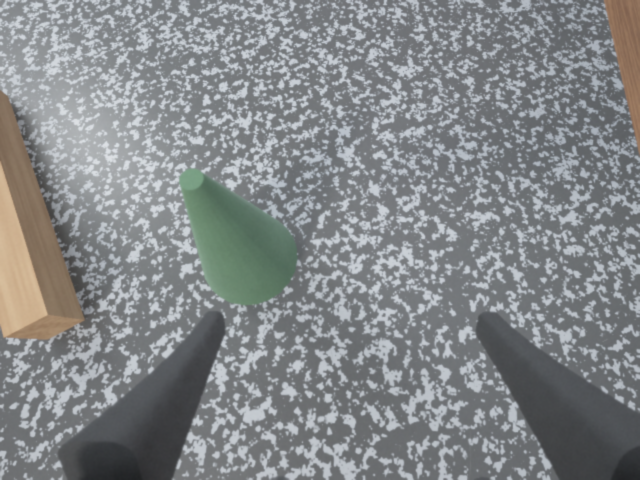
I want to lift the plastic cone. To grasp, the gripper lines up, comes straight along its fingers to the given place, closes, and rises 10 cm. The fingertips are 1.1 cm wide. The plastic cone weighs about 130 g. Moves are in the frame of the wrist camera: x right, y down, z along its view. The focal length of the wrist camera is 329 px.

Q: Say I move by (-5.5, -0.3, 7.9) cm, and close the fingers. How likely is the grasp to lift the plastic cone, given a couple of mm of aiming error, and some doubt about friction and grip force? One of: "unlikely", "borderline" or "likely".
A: unlikely

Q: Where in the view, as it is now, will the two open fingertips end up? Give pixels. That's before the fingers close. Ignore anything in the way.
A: (170, 283) and (320, 283)

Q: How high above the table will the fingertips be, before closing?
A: 3.0 cm

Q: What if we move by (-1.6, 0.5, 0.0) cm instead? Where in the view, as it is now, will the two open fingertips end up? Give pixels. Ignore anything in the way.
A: (179, 338) and (431, 338)

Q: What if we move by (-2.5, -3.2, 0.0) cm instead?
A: (154, 232) and (405, 232)

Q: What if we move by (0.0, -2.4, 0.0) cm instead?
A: (224, 255) and (476, 255)

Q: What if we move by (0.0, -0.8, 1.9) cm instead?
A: (238, 291) and (454, 291)
